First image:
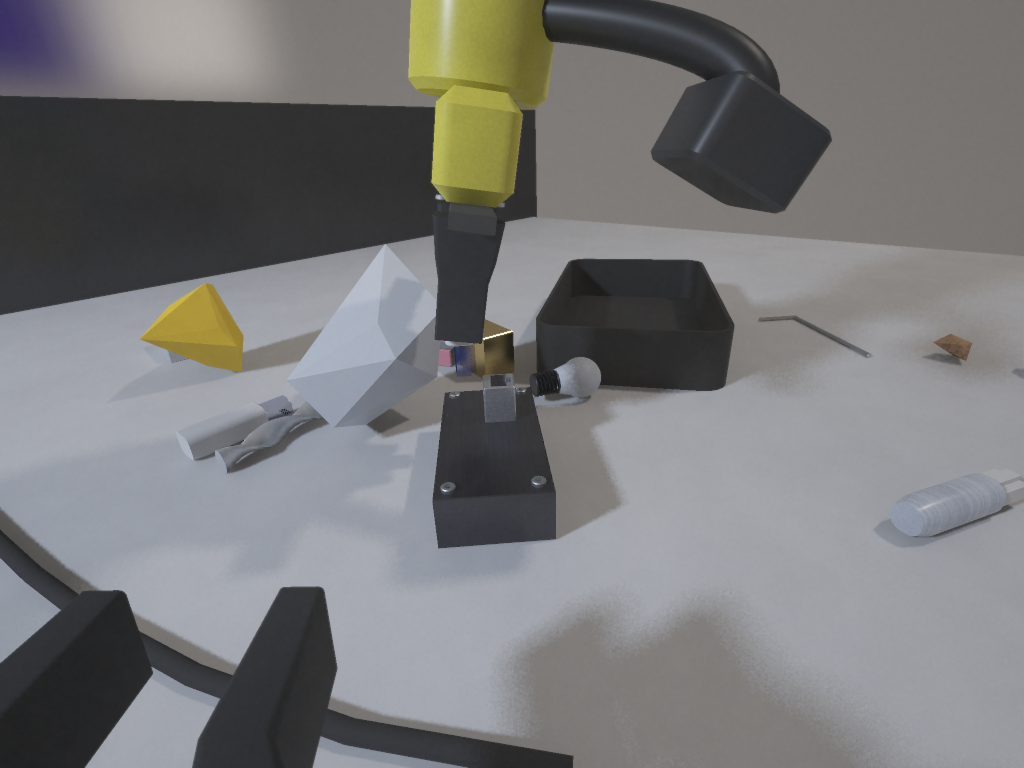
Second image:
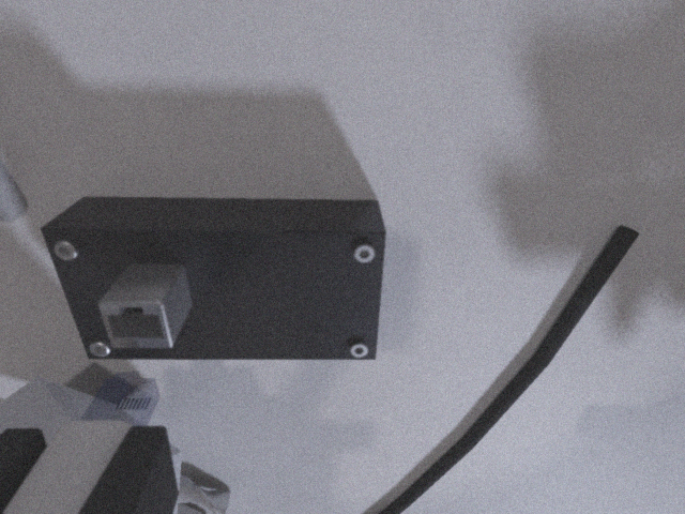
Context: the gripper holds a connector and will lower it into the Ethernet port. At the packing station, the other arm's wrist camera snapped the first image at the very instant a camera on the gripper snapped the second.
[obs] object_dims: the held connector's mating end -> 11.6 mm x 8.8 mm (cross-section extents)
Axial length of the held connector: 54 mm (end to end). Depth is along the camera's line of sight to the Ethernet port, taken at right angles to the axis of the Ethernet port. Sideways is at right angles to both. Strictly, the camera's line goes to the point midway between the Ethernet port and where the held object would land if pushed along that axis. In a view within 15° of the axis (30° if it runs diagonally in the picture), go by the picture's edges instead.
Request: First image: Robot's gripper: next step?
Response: Move the connector 15.0 mm to the right and 2.1 mm nearer to the camera. Then guide it straight in.
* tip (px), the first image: x=464, y=371
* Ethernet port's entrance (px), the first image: x=498, y=380
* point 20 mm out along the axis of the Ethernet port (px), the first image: x=496, y=338
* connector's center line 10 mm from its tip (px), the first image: x=462, y=350
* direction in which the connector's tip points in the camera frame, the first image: [0.04, 0.90, 0.42]
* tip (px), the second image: x=133, y=387
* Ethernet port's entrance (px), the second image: x=135, y=326
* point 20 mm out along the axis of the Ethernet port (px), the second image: x=94, y=391
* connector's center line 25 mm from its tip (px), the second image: x=81, y=485
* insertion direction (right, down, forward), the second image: [-0.02, -0.50, 0.87]
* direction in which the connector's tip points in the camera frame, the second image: [-0.02, -0.50, 0.87]
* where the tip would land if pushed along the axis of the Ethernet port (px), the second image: x=141, y=372
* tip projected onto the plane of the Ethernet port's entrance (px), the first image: x=464, y=380
